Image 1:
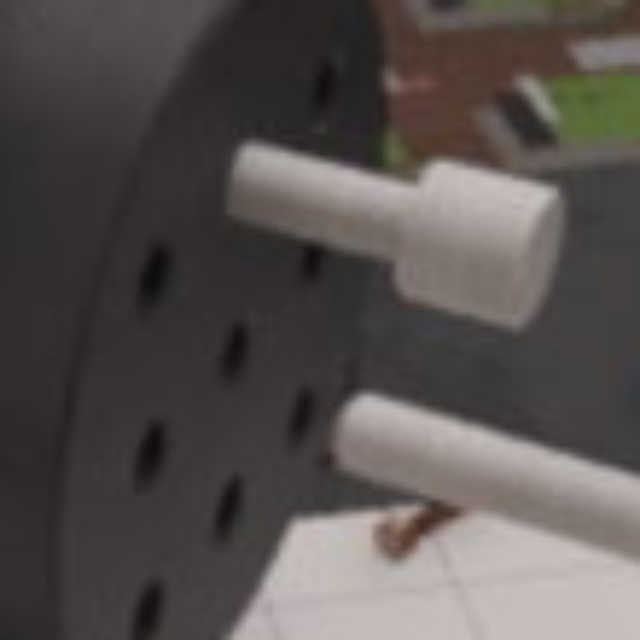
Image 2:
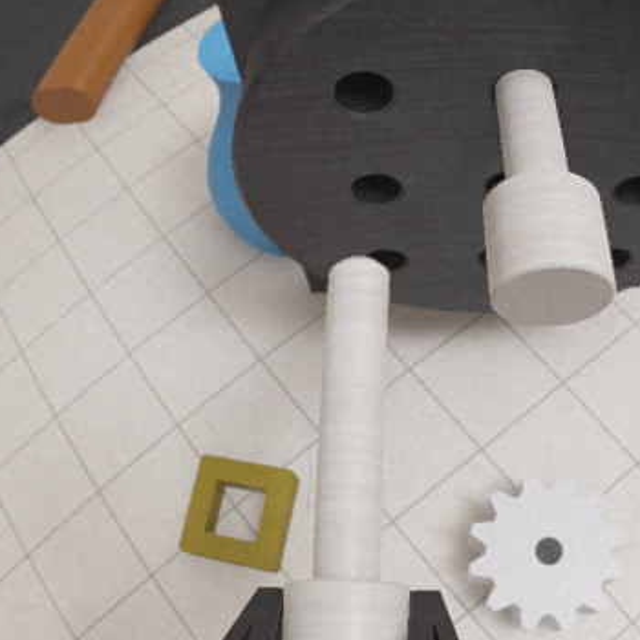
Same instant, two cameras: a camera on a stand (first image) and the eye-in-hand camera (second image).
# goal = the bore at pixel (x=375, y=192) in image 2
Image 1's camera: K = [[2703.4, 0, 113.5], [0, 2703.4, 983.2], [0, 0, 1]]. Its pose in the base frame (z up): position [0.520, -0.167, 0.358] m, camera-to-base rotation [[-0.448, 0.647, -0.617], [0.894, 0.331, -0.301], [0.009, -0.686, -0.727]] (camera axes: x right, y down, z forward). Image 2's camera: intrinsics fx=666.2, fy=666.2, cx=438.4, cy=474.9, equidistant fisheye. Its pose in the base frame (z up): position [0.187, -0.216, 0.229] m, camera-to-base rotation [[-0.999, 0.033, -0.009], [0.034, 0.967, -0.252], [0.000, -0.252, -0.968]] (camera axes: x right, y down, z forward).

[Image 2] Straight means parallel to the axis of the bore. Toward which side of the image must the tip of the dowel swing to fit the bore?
Left

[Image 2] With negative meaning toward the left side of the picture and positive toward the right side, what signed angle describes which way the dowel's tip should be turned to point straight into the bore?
-2°

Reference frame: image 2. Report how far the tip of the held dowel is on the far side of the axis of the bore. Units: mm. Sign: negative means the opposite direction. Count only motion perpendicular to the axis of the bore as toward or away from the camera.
-16.5

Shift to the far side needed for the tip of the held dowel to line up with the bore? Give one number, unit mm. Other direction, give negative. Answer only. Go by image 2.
16.5

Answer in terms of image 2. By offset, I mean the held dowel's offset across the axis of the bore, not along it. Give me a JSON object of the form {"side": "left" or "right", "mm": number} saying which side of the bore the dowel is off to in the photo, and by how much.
{"side": "left", "mm": 3.1}

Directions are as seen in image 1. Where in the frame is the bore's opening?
(152, 457)

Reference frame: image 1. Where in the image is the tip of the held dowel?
(343, 428)

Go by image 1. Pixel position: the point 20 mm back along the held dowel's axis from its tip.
(466, 466)

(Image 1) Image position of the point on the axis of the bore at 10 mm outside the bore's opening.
(209, 474)

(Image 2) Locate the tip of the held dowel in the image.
(359, 267)

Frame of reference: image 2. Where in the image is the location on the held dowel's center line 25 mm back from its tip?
(353, 386)

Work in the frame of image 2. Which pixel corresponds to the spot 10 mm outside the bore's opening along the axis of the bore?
(375, 225)

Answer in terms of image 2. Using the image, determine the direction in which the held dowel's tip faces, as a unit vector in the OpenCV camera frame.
[0.00, -0.97, 0.25]

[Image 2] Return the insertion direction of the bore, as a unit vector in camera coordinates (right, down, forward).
[-0.03, -0.97, 0.25]

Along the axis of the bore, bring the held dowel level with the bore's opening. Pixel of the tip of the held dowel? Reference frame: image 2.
(363, 145)

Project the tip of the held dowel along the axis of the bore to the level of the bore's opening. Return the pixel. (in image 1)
(150, 371)
